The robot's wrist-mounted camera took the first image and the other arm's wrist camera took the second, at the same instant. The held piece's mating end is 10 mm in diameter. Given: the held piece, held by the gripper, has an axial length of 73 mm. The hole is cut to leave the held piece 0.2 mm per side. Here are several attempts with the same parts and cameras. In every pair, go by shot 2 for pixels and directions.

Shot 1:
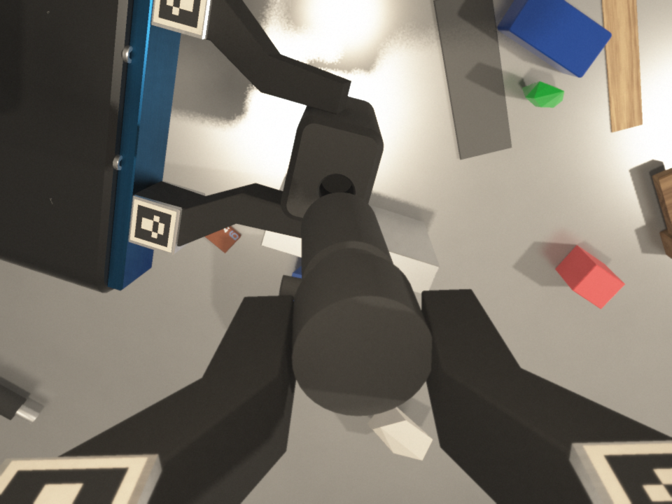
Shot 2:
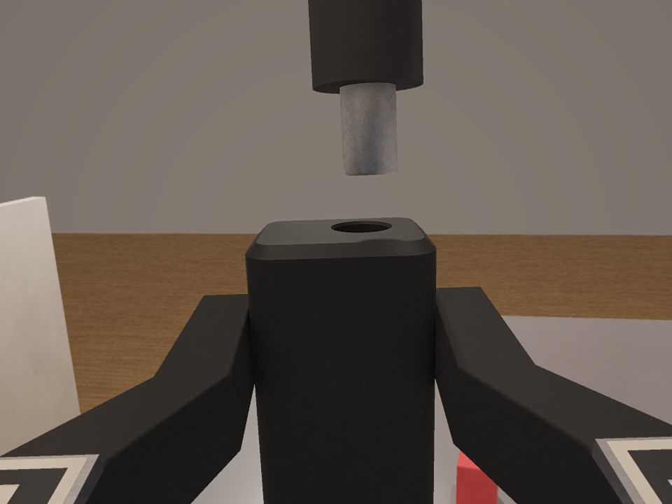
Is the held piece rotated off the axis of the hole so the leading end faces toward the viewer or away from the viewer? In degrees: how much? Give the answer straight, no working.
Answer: Toward, 4.4°
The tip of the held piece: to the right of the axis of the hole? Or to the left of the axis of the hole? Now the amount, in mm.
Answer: Right, 1.9 mm
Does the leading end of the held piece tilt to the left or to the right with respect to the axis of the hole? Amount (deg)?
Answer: Right, 1.0°
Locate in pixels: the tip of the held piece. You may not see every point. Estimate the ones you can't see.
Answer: [370, 174]

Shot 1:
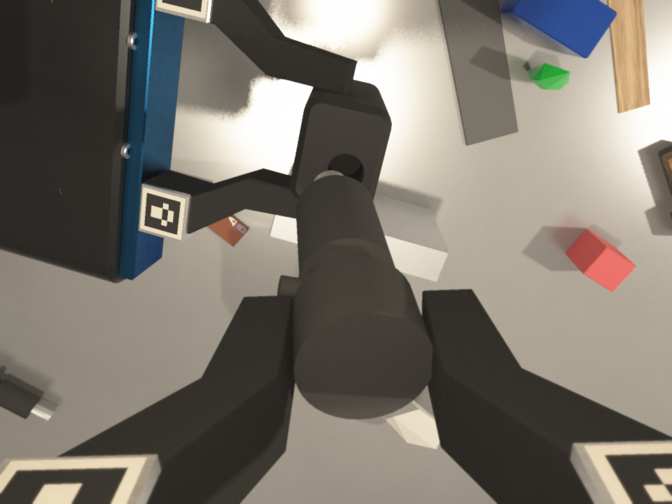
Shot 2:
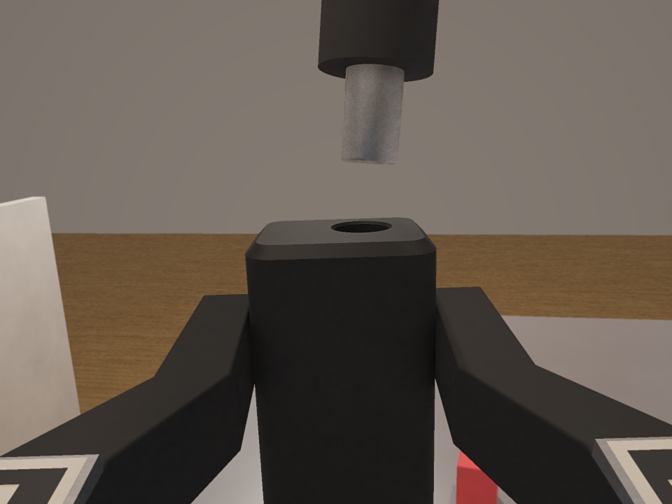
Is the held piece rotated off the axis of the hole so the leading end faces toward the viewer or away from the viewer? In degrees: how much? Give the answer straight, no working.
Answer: Toward, 7.5°
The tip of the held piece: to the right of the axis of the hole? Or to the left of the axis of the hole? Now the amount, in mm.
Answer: Right, 1.6 mm
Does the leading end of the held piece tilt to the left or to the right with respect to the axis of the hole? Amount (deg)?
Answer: Left, 5.0°
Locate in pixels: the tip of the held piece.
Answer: [369, 162]

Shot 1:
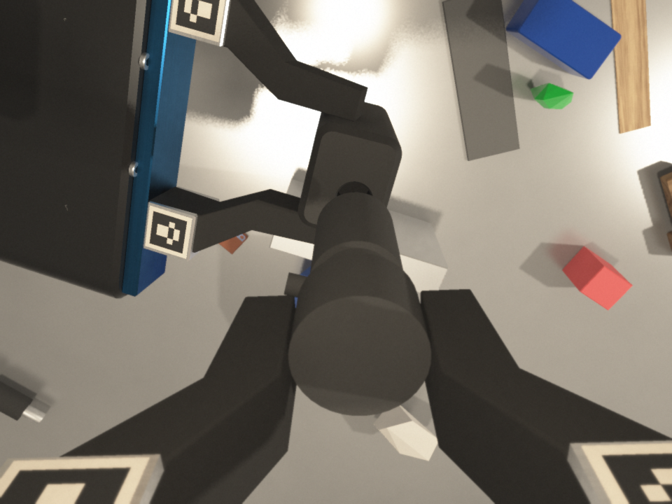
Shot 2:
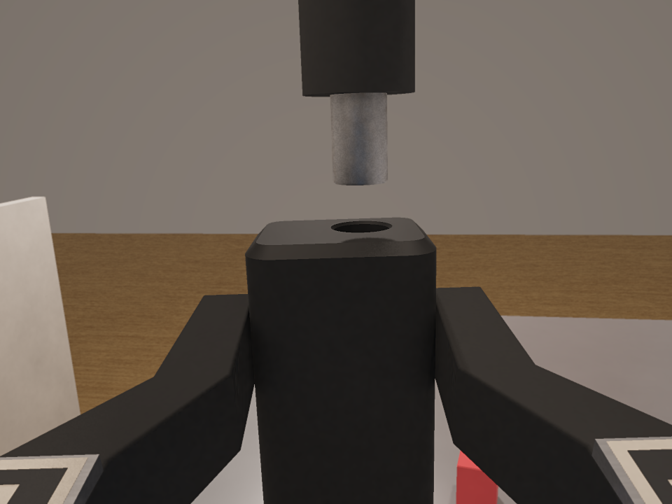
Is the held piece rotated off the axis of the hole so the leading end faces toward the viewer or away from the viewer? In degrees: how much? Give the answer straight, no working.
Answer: 0.0°
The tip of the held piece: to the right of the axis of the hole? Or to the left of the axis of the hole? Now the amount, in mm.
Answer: 0.0 mm
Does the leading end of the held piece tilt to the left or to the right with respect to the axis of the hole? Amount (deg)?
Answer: 0.0°
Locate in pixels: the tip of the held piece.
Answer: [360, 182]

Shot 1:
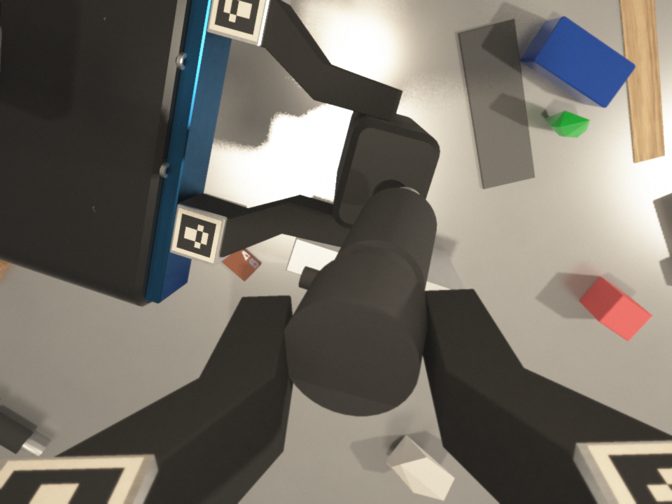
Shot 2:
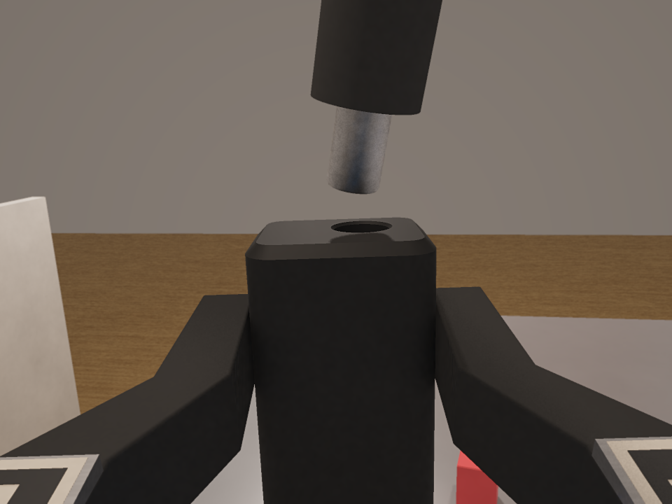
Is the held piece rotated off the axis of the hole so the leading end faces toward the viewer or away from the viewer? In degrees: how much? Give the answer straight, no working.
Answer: Away, 10.0°
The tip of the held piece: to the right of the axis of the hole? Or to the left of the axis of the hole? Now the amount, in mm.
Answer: Left, 1.5 mm
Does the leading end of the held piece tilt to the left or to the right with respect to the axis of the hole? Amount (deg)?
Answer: Left, 10.0°
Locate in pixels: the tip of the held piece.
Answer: [352, 185]

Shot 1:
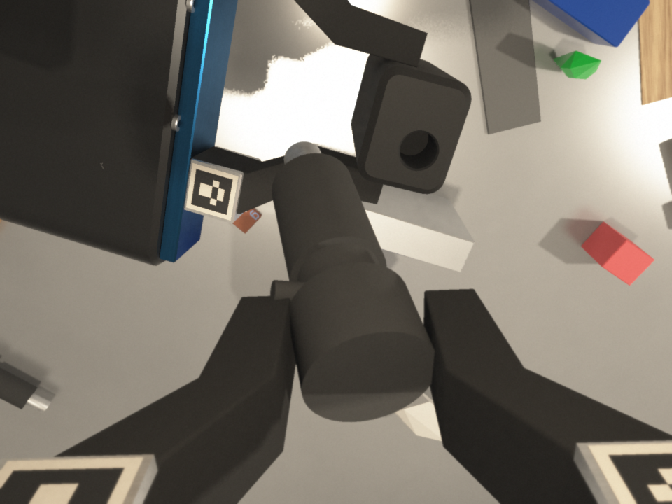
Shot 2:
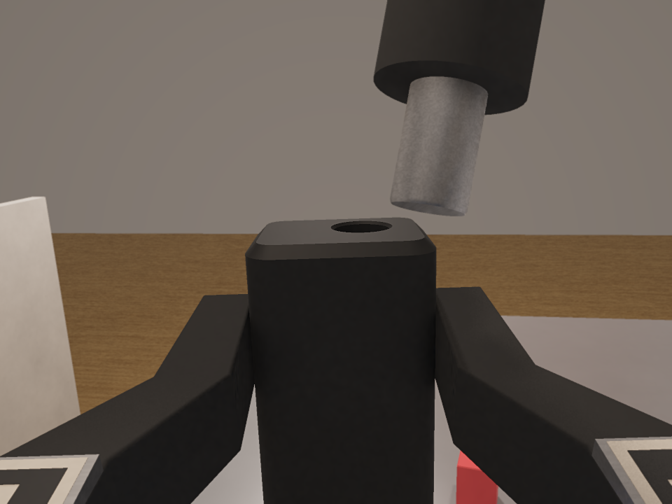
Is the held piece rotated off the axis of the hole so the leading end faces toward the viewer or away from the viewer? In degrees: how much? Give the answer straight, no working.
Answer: Toward, 15.5°
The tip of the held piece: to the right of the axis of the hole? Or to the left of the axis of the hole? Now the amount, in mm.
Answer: Right, 10.0 mm
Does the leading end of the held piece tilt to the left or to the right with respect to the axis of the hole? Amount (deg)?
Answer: Left, 10.7°
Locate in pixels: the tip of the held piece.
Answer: [427, 209]
